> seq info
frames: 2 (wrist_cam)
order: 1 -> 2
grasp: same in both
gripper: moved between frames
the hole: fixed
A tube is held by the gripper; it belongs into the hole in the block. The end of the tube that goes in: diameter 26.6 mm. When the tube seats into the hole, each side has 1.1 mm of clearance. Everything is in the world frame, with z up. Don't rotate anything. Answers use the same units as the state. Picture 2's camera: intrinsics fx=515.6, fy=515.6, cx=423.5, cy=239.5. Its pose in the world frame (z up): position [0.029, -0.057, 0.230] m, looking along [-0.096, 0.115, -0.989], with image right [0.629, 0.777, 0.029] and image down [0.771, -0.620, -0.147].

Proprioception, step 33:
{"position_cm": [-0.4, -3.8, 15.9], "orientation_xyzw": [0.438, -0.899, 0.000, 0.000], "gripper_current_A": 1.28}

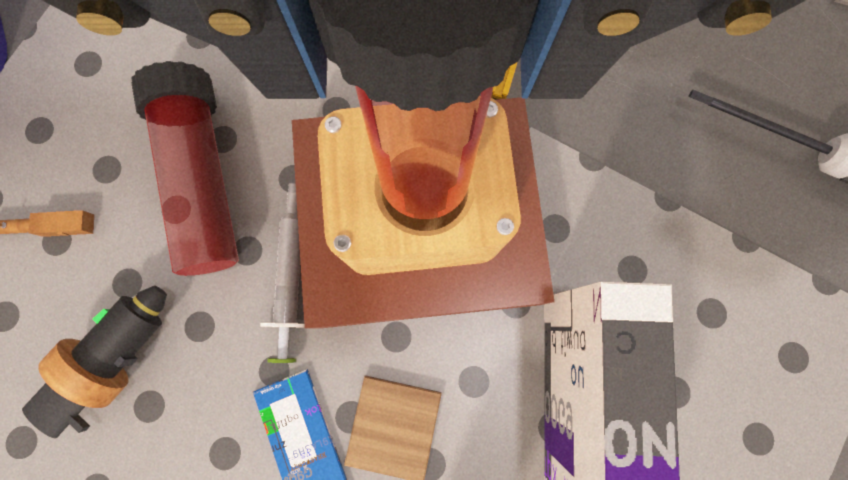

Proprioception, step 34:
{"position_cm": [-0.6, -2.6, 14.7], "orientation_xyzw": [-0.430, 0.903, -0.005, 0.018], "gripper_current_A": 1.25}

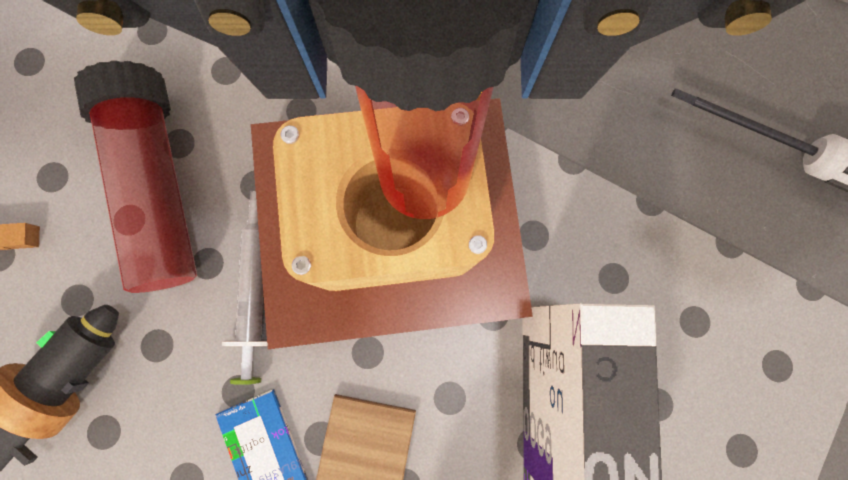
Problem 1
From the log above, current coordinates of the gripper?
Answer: [-0.6, -2.6, 14.7]

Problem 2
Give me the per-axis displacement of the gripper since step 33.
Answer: [-0.2, 1.2, -1.2]
